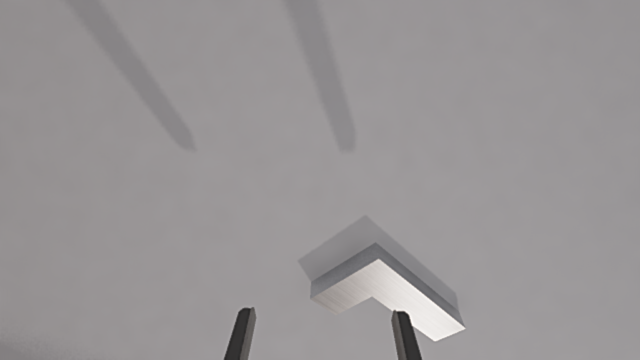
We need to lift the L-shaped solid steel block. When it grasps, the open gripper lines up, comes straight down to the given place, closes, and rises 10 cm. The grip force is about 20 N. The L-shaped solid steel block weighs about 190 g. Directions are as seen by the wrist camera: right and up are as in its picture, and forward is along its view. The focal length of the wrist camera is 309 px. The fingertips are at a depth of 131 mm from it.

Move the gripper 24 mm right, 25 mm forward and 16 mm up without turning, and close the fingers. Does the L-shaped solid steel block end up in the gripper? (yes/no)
no

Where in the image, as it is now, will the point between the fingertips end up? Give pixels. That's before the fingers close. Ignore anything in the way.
[370, 260]

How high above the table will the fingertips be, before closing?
6 mm

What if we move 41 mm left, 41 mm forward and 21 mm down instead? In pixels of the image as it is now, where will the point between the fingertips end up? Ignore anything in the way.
[248, 319]
